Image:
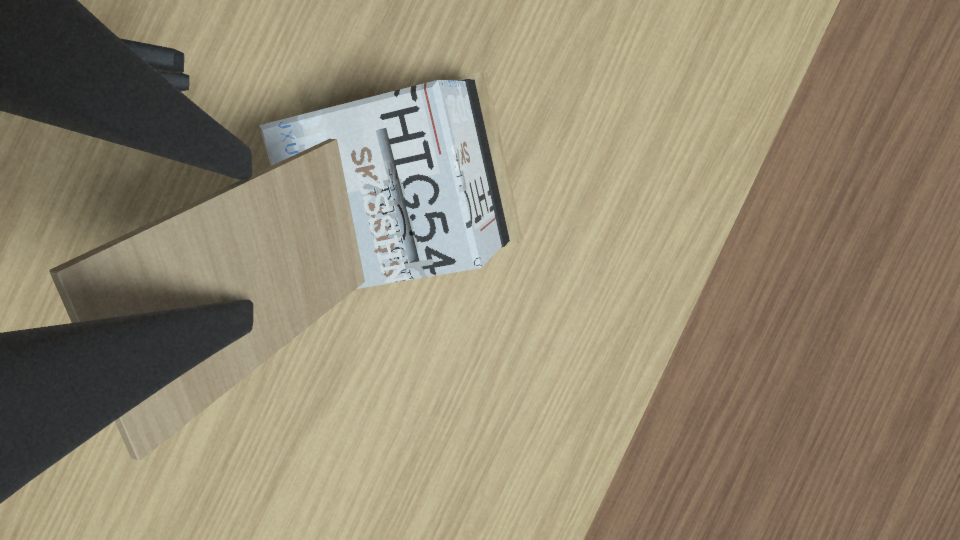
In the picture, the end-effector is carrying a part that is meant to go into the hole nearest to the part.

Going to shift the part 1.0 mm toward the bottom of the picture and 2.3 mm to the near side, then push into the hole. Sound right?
No. Swing the part's rear end 6.9 degrees toward the top of the picture and 17.1 degrees to the near side, pivoting on its leading end. Twist it 12.1 degrees counterclockwise, as seen from its rear end. Then make that move, and guide it straight in.
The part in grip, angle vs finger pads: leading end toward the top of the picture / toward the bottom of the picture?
up
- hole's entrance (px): (398, 196)
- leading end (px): (348, 213)
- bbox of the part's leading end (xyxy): [329, 138, 365, 281]
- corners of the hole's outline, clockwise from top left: (375, 130), (386, 127), (419, 261), (409, 263)
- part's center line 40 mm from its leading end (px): (220, 294)
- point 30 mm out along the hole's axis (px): (351, 216)
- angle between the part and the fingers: 36.8 degrees
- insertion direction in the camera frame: [0.23, -0.25, 0.94]
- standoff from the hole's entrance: 25.9 mm
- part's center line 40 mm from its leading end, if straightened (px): (252, 252)
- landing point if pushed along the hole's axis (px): (389, 196)
